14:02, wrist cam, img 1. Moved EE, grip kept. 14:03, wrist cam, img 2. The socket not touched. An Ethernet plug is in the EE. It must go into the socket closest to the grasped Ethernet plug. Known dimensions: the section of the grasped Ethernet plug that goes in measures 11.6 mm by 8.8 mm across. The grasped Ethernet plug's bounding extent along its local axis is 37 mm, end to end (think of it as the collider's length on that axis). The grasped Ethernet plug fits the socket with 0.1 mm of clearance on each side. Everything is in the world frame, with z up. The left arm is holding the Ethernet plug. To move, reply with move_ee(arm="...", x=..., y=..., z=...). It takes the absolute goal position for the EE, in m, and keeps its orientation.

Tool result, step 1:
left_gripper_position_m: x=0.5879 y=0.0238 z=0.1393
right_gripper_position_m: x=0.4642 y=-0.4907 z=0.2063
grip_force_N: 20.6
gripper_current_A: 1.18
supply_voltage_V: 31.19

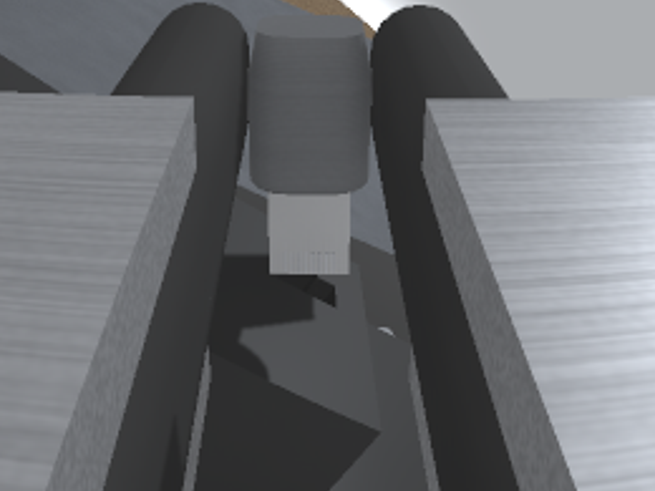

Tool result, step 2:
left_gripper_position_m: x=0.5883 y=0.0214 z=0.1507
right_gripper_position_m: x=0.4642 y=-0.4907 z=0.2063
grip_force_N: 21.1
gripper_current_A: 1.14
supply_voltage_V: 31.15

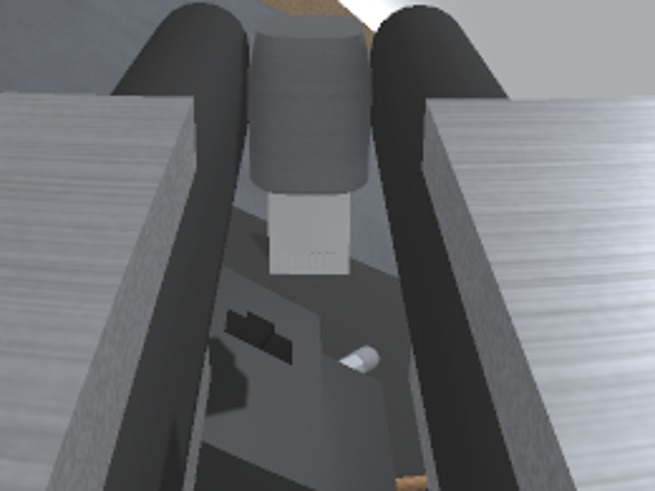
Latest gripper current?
1.14 A
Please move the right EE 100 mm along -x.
move_ee(arm="right", x=0.3642, y=-0.4907, z=0.2063)
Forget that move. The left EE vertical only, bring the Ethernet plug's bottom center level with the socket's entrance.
move_ee(arm="left", x=0.5883, y=0.0214, z=0.1361)
